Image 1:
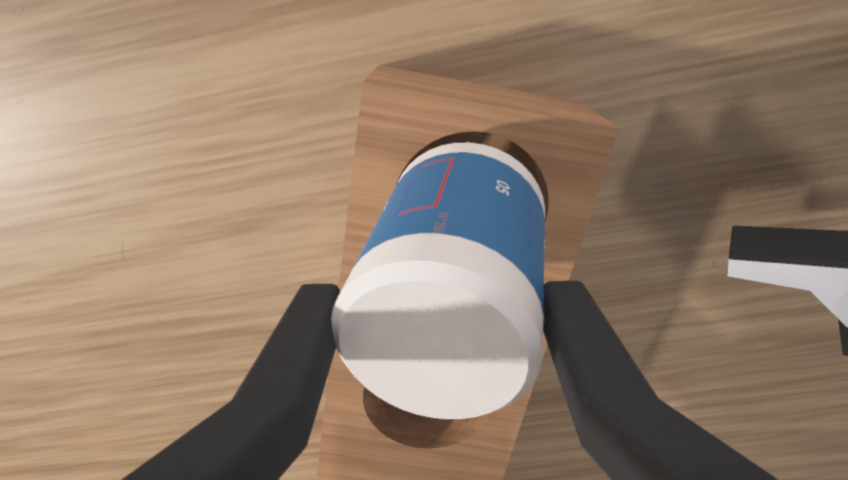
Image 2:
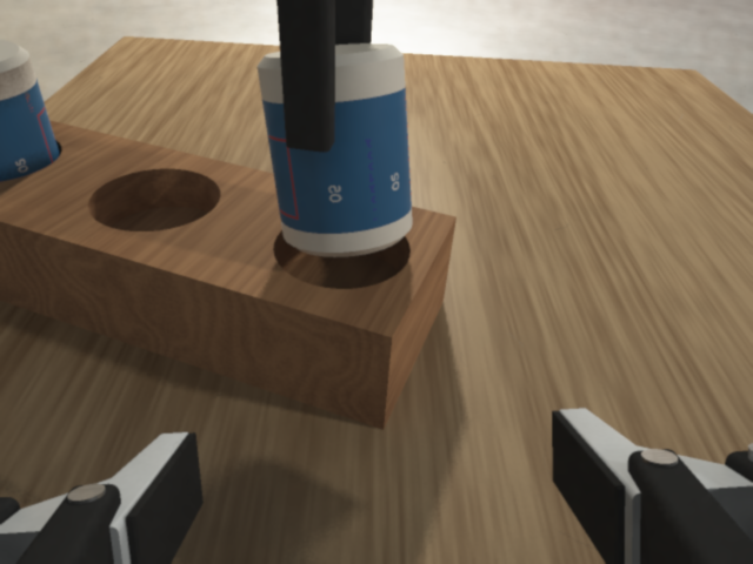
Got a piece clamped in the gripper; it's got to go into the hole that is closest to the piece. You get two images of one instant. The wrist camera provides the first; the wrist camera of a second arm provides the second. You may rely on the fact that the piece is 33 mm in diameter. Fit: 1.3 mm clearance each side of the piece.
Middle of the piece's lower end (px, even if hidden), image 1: (468, 208)
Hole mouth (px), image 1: (470, 208)
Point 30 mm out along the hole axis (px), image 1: (480, 271)
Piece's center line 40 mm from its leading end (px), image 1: (435, 336)
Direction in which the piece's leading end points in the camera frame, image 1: [0.20, -0.55, 0.81]
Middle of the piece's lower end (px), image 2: (348, 234)
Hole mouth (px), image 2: (342, 246)
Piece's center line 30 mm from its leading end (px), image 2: (336, 115)
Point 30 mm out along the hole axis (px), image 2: (344, 138)
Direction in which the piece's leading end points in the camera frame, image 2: [0.07, 0.90, 0.44]
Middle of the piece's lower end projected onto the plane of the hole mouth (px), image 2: (348, 246)
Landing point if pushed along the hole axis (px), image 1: (467, 202)

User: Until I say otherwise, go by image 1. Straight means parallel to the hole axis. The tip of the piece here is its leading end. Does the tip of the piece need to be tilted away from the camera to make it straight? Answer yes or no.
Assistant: yes

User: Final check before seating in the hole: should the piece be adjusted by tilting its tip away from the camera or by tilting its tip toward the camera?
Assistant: It should be adjusted by tilting its tip 7° away from the camera.

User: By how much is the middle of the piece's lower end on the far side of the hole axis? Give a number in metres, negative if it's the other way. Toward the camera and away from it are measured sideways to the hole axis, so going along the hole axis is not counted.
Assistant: -0.002

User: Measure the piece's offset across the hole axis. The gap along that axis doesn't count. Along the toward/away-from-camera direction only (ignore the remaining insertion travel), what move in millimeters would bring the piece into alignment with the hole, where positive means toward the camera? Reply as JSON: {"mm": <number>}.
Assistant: {"mm": -2}

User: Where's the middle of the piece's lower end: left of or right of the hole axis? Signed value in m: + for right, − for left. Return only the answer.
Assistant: 0.000

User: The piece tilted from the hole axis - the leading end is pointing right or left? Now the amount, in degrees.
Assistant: Right, 12 degrees

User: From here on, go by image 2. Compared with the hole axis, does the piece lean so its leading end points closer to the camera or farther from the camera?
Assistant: Closer

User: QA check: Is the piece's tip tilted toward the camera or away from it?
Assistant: The tip is tilted 12° toward the camera.
